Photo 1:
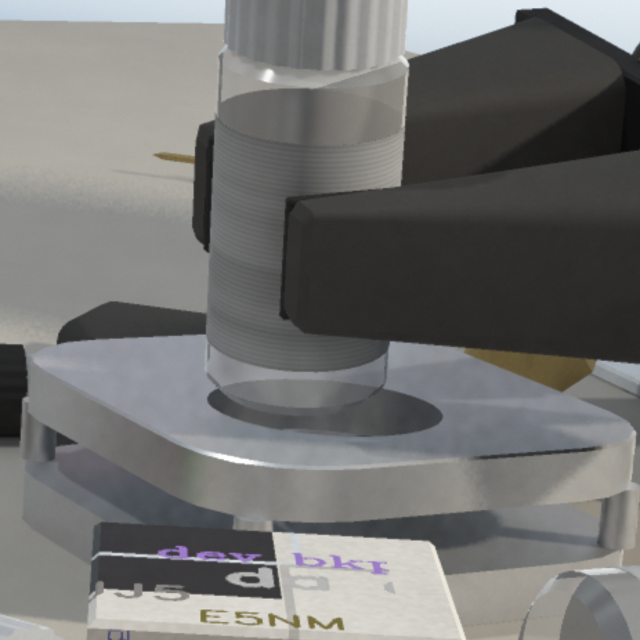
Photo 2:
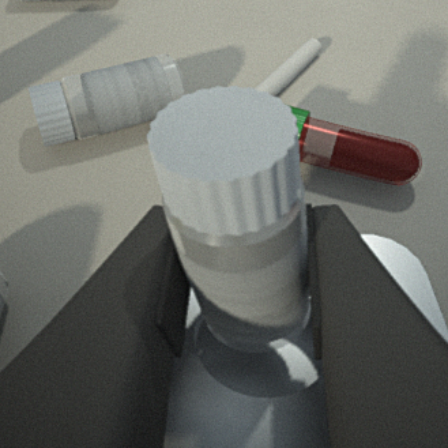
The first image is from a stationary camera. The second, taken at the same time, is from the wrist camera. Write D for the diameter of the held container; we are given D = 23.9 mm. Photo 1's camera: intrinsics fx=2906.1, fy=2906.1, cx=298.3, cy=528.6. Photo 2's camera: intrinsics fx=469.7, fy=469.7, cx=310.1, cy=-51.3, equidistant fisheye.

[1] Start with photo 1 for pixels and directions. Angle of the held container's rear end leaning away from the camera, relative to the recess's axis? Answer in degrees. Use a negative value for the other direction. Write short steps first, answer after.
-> If it were straight, the held container would be seen about 77° from end-on
It's seen about 68° from end-on
Its rear end leans 77 - 68 = 9° towards the camera, so its lower end points away from the camera
=> -9
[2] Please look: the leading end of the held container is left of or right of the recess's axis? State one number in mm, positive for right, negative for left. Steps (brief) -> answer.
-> Lower end at (295,386), recess at (325,406)
Gap along the axis ≈ 3.3 mm
Pushed straight in, it lands at (293,410)
Its miss has a component of 31.4 px left
Scale that way ≈ 7.56 px/mm
Offset = 31.4 / 7.56 = 4.2 mm
=> -4.2
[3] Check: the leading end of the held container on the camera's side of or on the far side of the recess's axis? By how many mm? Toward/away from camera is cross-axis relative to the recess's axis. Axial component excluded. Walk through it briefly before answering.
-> Photo 1: lower end at (295,386), recess at (325,406)
Photo 2: lower end at (257,311), recess at (264,336)
Let g be the gap along the axis, d the offset away from photo 1's camera, and s the offset to the right in photo 1
s ≈ -4.2 mm
In photo 1 it looks 2.3 mm out along the axis: 0.97 g + 0.23 d = 2.3
In photo 2 it looks -2.4 mm across the axis (right is positive): 0.95 d - 0.31 s = -2.4
Solving: g = 3.3 mm, d = -3.9 mm
=> camera's side, 3.9 mm
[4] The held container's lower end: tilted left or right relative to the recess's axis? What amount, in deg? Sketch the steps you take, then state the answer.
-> Lower end at (295,386)
50 mm back along its center line: (316,13)
If it were straight, that would be at (324,2)
The difference has a component of 7.3 px left
At about 7.97 px/mm, that's 7.3 / 7.97 = 0.9 mm
Its rear end leans asin(0.9 / 50) = 1° that way, so its lower end points right
=> right, 1 degree
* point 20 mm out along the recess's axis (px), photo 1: (337,258)
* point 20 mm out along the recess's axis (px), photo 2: (269,305)
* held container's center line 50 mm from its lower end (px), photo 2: (228,166)
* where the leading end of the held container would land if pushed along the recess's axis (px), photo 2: (257,316)
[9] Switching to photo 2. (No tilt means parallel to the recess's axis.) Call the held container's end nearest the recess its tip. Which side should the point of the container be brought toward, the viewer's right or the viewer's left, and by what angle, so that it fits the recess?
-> The viewer's left, 8°
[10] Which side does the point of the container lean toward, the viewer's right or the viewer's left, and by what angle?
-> The viewer's right, 8°
